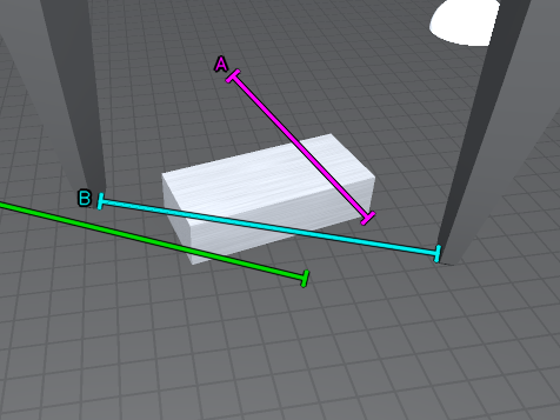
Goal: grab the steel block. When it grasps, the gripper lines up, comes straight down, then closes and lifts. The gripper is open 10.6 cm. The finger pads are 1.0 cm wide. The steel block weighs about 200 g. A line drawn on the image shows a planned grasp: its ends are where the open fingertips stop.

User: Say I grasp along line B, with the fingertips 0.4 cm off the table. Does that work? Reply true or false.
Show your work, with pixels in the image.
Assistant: Open fingertips: (100, 201) and (437, 253)
Way in: clear.
The fingers overlap it by 1.2 cm from their tips.
Width at the pads: 4.5 cm
Once gripped, the pads press on it about 15° from head-on.
Weight: about 200 g
Center of mass: (266, 194), 1.5 cm horizontally from the middle of where it's gripped
The pads can hold that.
Answer: true
